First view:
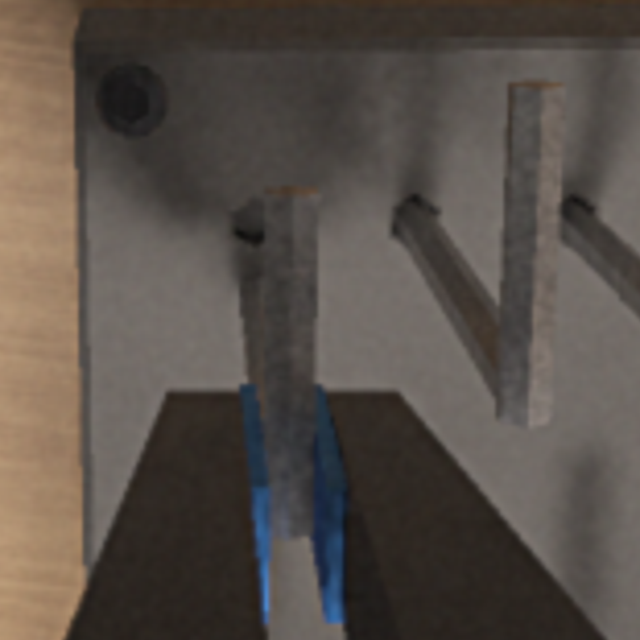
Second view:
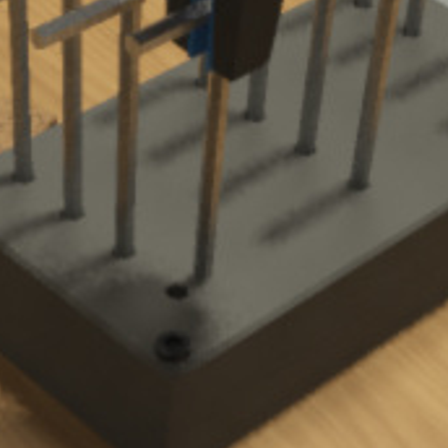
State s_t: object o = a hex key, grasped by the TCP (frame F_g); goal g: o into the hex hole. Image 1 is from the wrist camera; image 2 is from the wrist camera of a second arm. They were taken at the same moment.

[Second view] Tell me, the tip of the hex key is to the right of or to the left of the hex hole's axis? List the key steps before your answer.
Tip at (202, 274), hex hole at (177, 290)
Gap along the axis ≈ 0.2 mm
Pushed straight in, it lands at (202, 274)
Its miss has a component of 23.8 px right
Scale that way ≈ 5.16 px/mm
Offset = 23.8 / 5.16 = 4.6 mm
Answer: right

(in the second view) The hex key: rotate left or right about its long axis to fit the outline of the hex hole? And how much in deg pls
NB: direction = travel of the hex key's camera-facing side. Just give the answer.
0°

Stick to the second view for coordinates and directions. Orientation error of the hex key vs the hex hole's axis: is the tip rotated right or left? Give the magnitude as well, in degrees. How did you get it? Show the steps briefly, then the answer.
Tip at (202, 274)
30 mm back along its center line: (213, 148)
If it were straight, that would be at (212, 145)
The difference has a component of 1.0 px right
At about 5.56 px/mm, that's 1.0 / 5.56 = 0.2 mm
Its tail end leans asin(0.2 / 30) = 0° that way
Answer: 0°

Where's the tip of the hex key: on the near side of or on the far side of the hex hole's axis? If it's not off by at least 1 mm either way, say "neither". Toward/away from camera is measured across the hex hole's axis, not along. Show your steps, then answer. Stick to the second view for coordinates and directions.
The second view: tip at (202, 274), hex hole at (177, 290)
The first view: tip at (256, 294), hex hole at (255, 224)
Let g be the gap along the axis, d the offset away from the second view's camera, and s the offset to the right in the second view
s ≈ 4.6 mm
In the second view it looks 3.4 mm out along the axis: 0.75 g + 0.66 d - 0.01 s = 3.4
In the first view it looks 6.6 mm out along the axis: 0.22 g + 0.85 d + 0.47 s = 6.6
Solving: g = 0.0 mm, d = 5.2 mm
Answer: far side
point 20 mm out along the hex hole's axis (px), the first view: (267, 273)
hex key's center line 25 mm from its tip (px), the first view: (266, 362)
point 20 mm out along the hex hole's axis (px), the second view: (182, 207)
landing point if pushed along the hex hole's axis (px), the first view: (256, 293)

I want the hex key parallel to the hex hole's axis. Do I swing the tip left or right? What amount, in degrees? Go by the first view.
left, 1°
